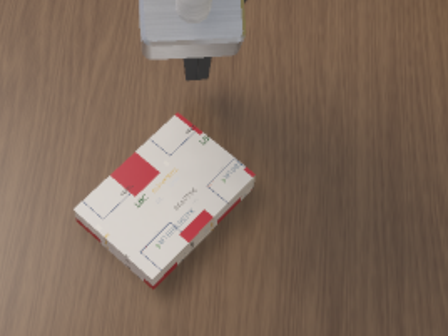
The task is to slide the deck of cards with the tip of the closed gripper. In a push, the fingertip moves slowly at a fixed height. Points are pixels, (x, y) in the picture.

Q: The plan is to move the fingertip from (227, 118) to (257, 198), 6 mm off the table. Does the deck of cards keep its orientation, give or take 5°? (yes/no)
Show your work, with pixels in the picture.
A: In the picture, it goes mostly down.
The center of mass is at (165, 198).
The push's line passes right of the center of mass.
Pushing down, right of the center of mass, turns it clockwise.
Answer: no
